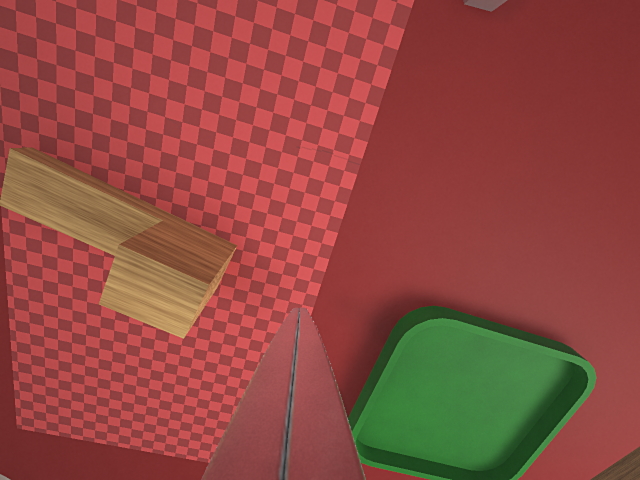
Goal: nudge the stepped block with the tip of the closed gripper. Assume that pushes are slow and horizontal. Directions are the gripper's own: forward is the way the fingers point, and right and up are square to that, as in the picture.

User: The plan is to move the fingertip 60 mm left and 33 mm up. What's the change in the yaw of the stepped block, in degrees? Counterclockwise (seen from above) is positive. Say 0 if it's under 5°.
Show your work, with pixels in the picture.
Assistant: The push goes from [300, 311] to [183, 257].
In the picture, it goes mostly left.
The center of mass is at [148, 250]. Projected to the push's height, it's at [132, 261].
The push's line passes above the center of mass.
Pushing left, above the center of mass, turns it counterclockwise.
Answer: 8

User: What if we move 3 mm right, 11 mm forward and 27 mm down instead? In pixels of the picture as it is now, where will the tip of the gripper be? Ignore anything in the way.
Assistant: [307, 338]
